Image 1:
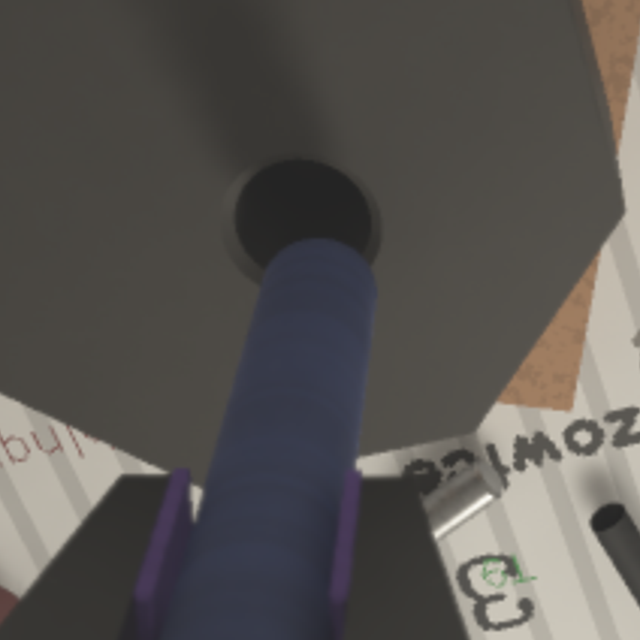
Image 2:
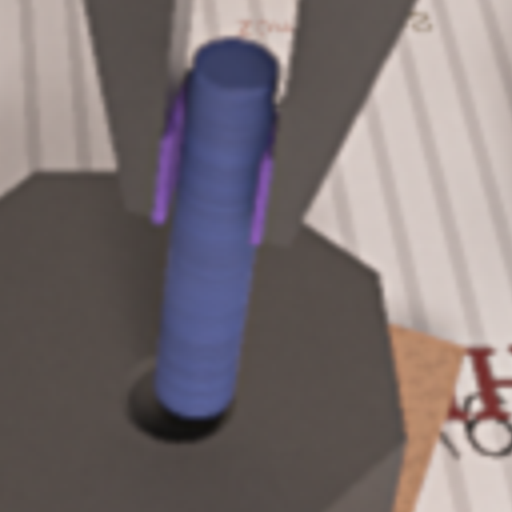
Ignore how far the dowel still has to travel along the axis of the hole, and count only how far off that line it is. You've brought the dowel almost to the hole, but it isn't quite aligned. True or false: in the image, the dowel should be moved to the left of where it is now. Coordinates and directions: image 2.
True

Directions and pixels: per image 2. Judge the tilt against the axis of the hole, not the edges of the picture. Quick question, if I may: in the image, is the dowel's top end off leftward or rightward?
It is off 2° rightward.

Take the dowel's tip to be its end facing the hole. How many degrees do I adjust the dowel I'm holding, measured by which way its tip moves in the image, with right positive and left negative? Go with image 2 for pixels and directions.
2°

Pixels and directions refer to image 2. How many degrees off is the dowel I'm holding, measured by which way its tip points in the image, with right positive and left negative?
-2°

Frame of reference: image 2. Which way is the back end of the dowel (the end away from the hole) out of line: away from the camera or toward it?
Away from the camera

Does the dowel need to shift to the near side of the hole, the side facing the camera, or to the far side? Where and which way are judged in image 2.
far

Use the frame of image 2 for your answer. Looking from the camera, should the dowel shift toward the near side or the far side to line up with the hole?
Far side
